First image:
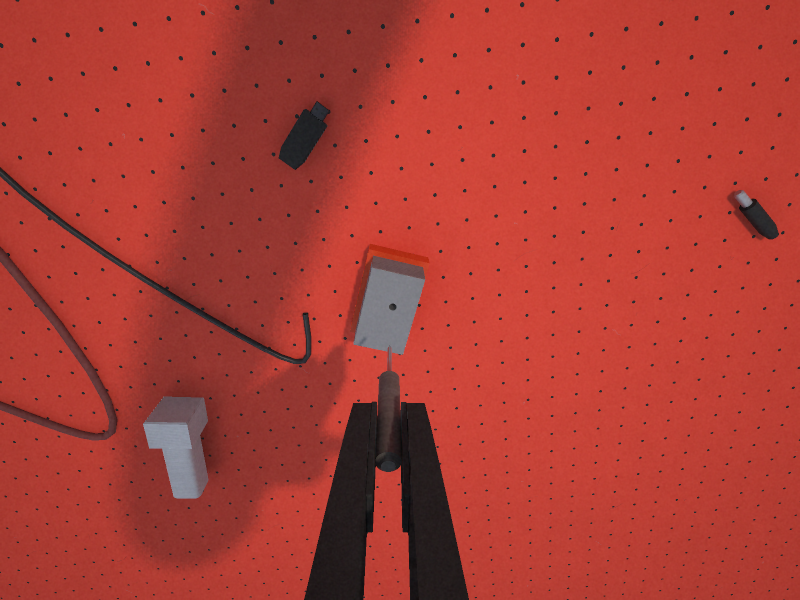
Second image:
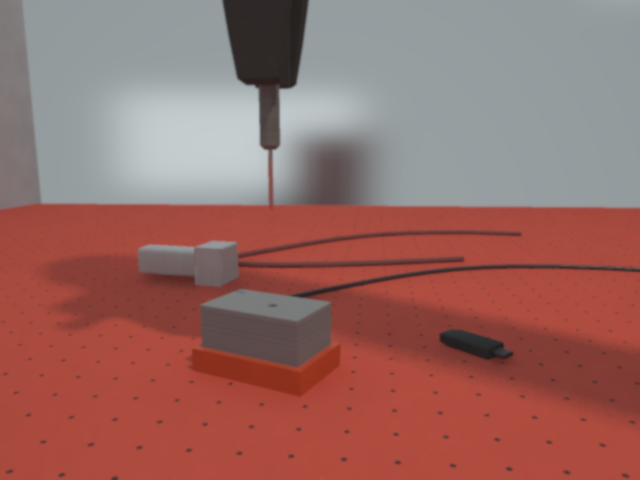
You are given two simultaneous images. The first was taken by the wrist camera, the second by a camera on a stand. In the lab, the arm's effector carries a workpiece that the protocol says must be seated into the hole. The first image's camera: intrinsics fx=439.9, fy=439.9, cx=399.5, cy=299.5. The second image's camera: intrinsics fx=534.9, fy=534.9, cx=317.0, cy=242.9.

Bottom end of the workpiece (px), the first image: (389, 345)
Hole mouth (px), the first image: (392, 307)
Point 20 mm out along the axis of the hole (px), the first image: (392, 323)
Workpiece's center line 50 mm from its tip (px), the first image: (388, 411)
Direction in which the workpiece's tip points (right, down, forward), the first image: [-0.02, -0.42, 0.91]
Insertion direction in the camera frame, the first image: [-0.02, -0.42, 0.91]
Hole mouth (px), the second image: (272, 305)
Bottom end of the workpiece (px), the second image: (271, 211)
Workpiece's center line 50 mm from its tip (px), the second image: (269, 94)
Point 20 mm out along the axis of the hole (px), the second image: (271, 262)
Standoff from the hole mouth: 43 mm
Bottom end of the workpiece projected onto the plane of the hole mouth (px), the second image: (273, 304)
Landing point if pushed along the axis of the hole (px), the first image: (390, 307)
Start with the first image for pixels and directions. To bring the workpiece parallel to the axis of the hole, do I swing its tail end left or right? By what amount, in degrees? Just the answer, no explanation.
0 deg
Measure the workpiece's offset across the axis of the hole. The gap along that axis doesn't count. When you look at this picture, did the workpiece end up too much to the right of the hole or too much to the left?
left
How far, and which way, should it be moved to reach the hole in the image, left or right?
2 mm right
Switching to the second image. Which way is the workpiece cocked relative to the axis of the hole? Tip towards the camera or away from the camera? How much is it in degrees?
0 deg
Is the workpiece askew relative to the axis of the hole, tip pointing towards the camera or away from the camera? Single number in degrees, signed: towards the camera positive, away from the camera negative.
0
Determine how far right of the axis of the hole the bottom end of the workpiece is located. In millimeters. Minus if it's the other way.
0
